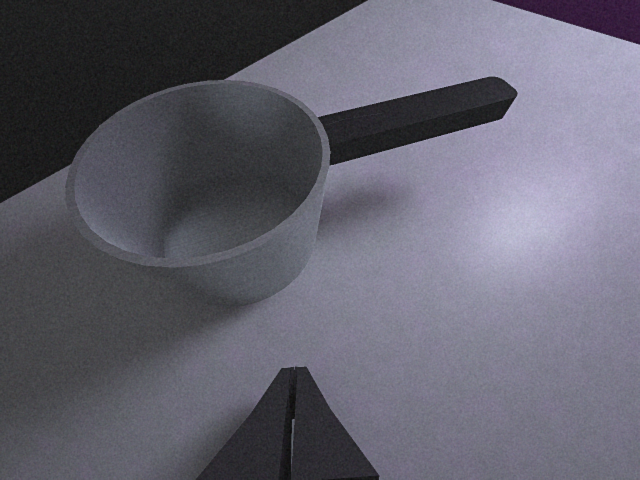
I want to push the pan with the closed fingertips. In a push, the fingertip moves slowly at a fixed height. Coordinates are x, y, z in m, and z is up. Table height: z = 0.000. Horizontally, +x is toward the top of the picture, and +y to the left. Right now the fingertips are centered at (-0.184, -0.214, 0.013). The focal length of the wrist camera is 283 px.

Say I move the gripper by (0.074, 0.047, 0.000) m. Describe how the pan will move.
It slides, and turns clockwise by about 25° (seen from above).
